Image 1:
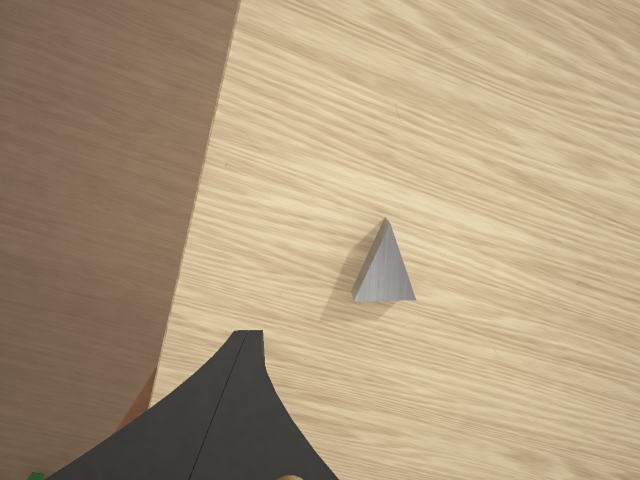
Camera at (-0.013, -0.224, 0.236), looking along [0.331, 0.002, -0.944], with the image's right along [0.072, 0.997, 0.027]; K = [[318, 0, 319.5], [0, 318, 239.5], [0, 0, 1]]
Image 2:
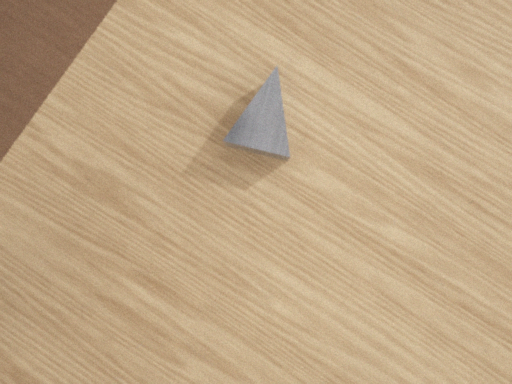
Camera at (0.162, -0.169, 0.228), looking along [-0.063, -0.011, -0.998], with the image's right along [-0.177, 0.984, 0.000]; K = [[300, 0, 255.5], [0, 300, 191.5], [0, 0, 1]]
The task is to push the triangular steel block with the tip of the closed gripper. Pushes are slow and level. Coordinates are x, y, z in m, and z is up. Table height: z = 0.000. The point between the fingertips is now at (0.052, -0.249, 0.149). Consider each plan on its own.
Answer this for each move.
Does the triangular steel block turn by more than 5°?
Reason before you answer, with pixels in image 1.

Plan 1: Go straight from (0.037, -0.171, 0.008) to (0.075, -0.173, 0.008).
Center of mass: (384, 271)
Path: (388, 196) to (385, 244)
The line of the push goes through the center of mass.
That leaves almost no lever to turn it.
Answer: No

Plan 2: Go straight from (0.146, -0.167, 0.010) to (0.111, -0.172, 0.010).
Center of mass: (384, 271)
Path: (394, 324) to (387, 288)
The line of the push goes through the center of mass.
That leaves almost no lever to turn it.
Answer: No

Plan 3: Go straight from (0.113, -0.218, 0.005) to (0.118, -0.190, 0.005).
Center of mass: (384, 271)
Path: (329, 291) to (364, 294)
Looking along the push, its line passes 0.024 m right of the center of mass.
Pushing on the right turns it counterclockwise.
Answer: Yes

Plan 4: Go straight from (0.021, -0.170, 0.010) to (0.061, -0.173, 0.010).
Center of mass: (384, 271)
Path: (390, 174) to (387, 228)
The line of the push goes through the center of mass.
That leaves almost no lever to turn it.
Answer: No

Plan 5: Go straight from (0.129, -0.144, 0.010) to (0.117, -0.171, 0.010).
Center of mass: (384, 271)
Path: (421, 305) to (389, 294)
Looking along the push, its line passes 0.017 m left of the center of mass.
The fingertip meets that side 69° from head-on, so it slides along it, and the force ends up near the center of mass.
Answer: No
